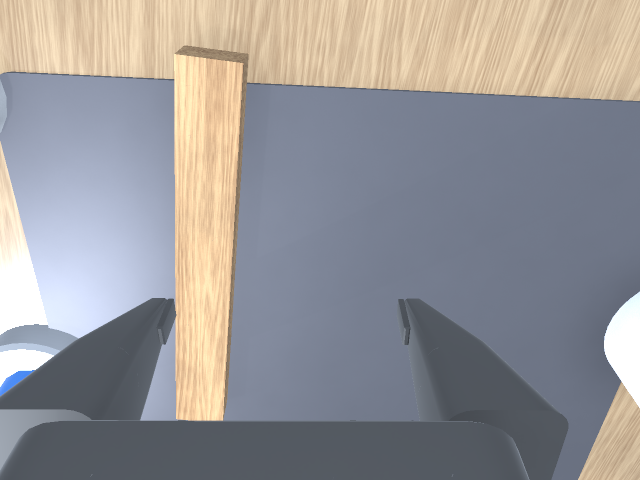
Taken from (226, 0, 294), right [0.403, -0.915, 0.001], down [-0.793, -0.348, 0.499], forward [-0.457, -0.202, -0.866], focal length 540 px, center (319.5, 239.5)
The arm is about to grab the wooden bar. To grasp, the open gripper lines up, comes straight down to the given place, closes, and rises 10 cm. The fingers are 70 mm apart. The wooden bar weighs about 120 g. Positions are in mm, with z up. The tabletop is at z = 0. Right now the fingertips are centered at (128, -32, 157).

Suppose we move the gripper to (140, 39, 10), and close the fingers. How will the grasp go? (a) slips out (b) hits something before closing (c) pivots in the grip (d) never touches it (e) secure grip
e

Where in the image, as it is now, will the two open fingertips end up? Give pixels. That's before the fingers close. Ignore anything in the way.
(114, 70) and (250, 71)

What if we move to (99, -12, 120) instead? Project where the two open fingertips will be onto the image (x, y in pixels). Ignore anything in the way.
(126, 285) and (305, 285)

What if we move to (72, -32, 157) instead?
(132, 419) and (325, 419)

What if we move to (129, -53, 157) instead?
(238, 324) and (455, 324)

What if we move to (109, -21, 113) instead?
(161, 264) and (337, 265)

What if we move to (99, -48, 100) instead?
(222, 287) and (382, 287)

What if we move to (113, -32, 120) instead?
(187, 276) and (368, 276)

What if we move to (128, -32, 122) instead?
(197, 249) and (385, 249)

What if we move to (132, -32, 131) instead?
(196, 252) and (393, 252)
